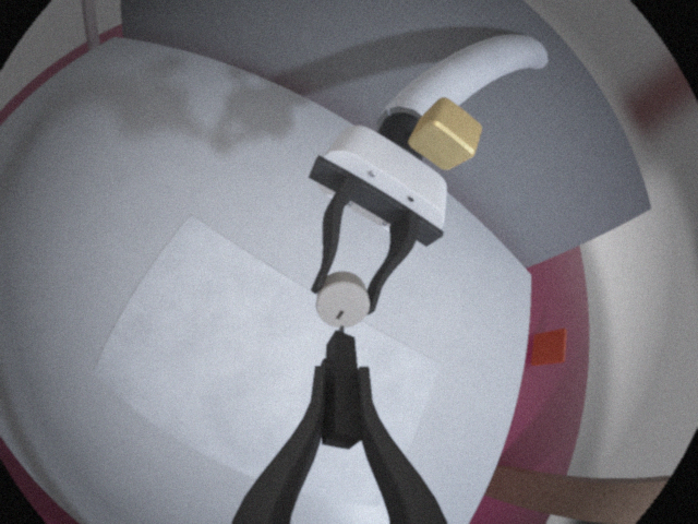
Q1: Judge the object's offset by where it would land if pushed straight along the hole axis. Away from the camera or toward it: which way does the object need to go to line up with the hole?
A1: away

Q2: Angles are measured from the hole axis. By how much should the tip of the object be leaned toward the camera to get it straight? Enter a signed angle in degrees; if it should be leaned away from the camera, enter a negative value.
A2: -3°

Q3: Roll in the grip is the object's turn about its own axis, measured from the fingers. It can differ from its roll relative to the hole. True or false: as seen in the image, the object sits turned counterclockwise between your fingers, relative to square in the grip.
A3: False

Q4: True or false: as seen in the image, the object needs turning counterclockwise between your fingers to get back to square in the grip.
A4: True
